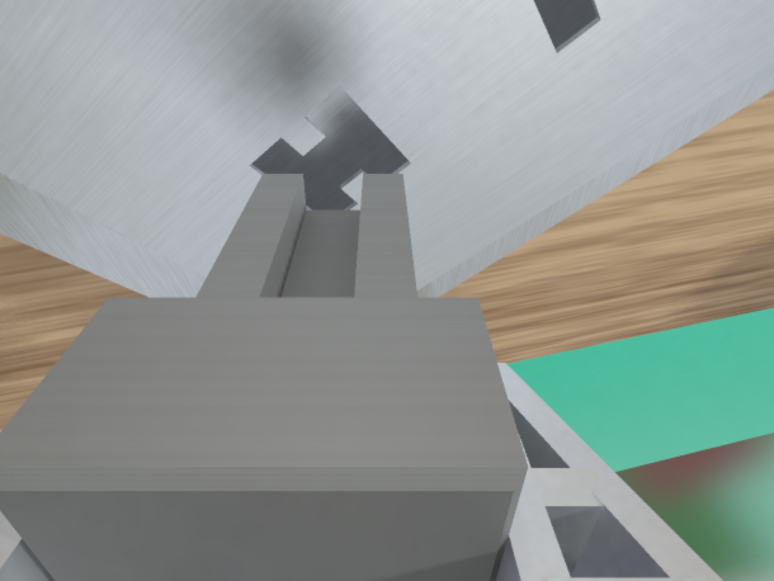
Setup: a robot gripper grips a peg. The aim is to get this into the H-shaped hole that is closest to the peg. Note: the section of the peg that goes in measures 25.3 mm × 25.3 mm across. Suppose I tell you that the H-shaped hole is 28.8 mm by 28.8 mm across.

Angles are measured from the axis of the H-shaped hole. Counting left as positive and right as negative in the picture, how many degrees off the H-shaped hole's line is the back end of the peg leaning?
10°

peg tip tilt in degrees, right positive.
10

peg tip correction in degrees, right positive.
-10

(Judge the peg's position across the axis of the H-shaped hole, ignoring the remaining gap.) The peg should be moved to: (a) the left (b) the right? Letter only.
b

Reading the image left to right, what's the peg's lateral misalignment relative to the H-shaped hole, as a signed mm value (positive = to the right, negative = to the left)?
-3 mm

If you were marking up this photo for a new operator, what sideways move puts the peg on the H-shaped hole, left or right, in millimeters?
Right, 3 mm

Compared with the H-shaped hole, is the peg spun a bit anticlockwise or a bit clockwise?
clockwise

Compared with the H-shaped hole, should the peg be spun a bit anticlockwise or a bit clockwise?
anticlockwise

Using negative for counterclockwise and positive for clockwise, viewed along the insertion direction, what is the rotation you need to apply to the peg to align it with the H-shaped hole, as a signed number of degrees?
-39°

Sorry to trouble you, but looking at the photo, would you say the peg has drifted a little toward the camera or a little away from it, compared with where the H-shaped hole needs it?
toward

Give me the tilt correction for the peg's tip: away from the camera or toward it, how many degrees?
Toward the camera, 17°
